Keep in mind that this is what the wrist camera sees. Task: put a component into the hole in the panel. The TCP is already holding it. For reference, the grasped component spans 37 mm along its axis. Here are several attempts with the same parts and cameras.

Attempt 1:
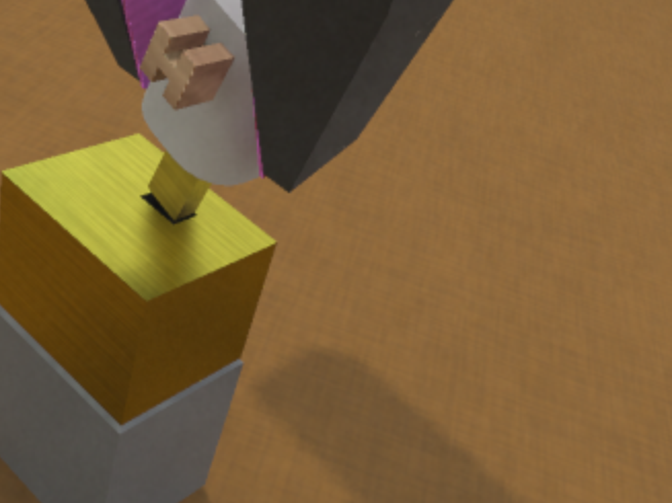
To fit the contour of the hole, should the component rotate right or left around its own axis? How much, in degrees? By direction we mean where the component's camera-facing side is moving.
0 deg
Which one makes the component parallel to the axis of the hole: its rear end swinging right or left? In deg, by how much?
left, 11 deg
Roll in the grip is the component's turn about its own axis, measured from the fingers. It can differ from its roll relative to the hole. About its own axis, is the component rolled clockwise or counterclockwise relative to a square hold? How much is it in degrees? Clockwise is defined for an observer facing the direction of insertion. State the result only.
0 deg
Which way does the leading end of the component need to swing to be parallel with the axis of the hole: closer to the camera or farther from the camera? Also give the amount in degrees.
closer, 11 deg
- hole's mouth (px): (168, 205)
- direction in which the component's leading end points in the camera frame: [-0.46, 0.55, 0.70]

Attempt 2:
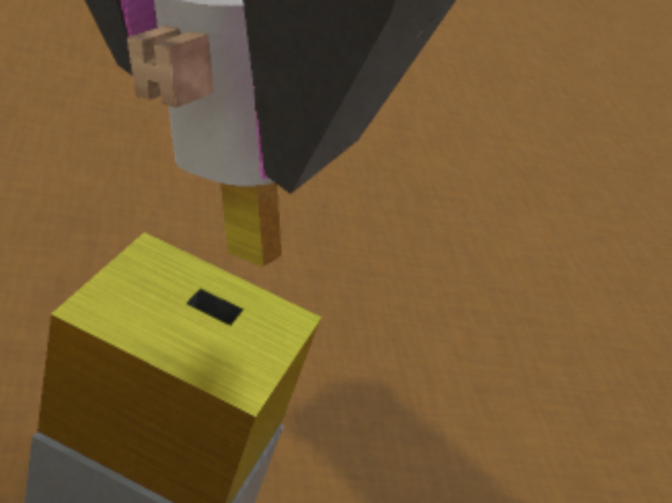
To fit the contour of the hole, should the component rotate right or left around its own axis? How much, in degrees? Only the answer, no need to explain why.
right, 18 deg
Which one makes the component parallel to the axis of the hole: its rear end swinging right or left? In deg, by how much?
right, 18 deg
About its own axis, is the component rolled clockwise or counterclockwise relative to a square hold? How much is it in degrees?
counterclockwise, 2 deg
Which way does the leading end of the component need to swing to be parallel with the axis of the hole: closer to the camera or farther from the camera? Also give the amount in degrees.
farther, 5 deg
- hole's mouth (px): (215, 306)
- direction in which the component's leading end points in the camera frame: [0.03, 0.85, 0.53]

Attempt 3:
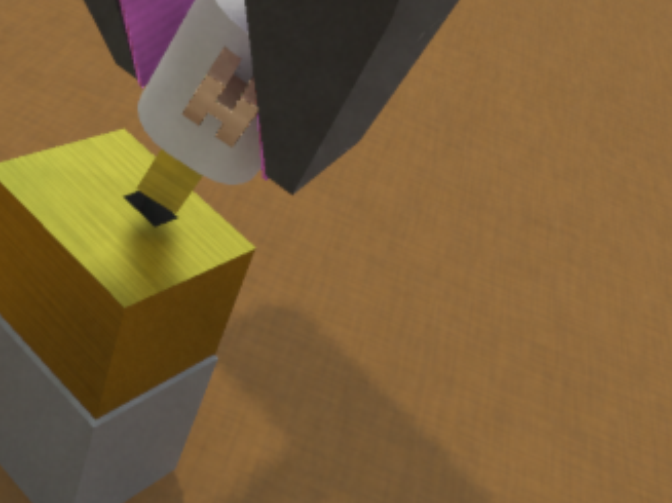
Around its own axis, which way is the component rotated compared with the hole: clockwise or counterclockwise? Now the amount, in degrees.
counterclockwise, 30 deg
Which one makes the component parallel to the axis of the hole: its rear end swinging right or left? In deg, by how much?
left, 13 deg
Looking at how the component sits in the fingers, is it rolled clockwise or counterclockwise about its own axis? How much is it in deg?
counterclockwise, 31 deg
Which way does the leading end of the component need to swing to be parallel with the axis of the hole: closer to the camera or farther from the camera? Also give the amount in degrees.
closer, 9 deg
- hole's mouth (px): (150, 207)
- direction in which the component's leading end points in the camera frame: [-0.52, 0.51, 0.69]

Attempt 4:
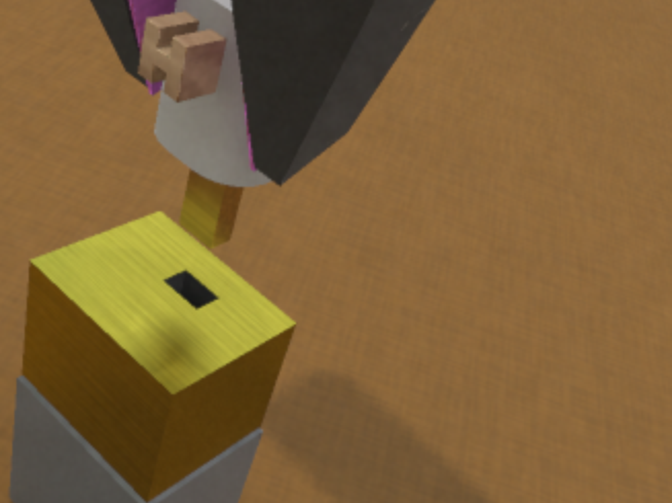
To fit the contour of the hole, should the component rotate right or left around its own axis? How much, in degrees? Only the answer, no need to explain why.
0 deg
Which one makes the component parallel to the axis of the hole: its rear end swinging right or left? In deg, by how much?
0 deg
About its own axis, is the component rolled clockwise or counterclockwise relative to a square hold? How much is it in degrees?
0 deg
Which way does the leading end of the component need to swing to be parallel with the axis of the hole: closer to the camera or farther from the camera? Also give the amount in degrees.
0 deg
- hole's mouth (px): (191, 289)
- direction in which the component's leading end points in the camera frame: [-0.26, 0.74, 0.62]

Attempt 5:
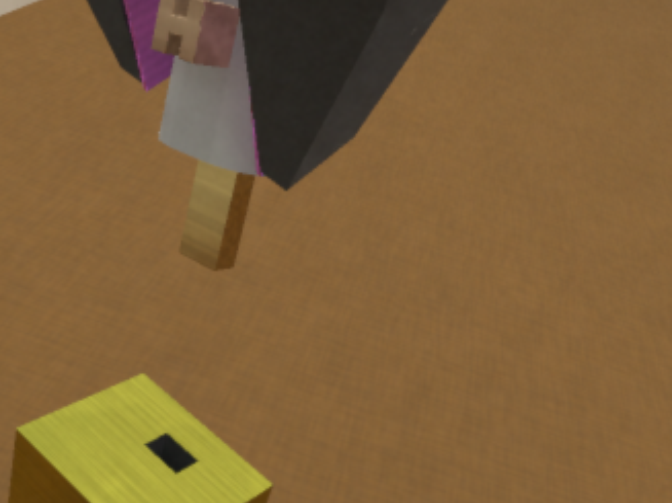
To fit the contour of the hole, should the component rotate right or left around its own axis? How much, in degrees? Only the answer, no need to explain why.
left, 1 deg
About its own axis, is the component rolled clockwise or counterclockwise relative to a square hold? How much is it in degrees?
clockwise, 2 deg
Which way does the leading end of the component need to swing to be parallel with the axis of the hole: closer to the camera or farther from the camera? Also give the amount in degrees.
farther, 12 deg
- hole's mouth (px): (171, 452)
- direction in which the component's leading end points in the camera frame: [-0.25, 0.91, 0.32]

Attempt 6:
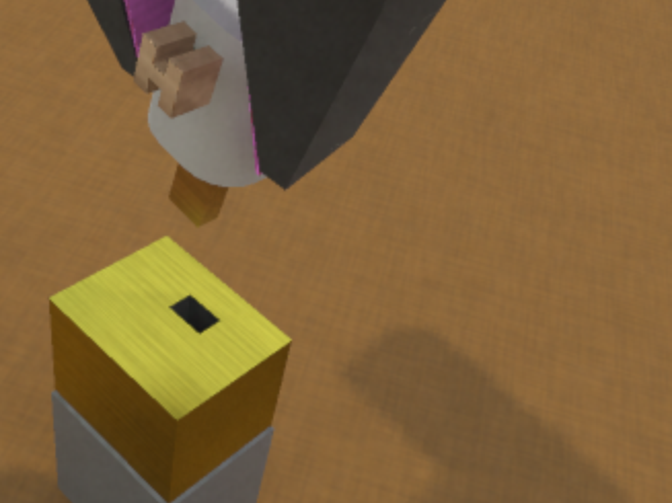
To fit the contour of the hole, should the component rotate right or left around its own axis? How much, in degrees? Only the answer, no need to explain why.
0 deg
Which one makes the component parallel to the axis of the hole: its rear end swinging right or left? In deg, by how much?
left, 9 deg
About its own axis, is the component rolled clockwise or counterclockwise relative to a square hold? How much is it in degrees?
0 deg
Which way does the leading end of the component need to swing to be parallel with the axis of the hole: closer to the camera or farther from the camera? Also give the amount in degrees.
closer, 6 deg
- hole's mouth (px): (194, 313)
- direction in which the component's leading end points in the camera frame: [-0.32, 0.59, 0.74]
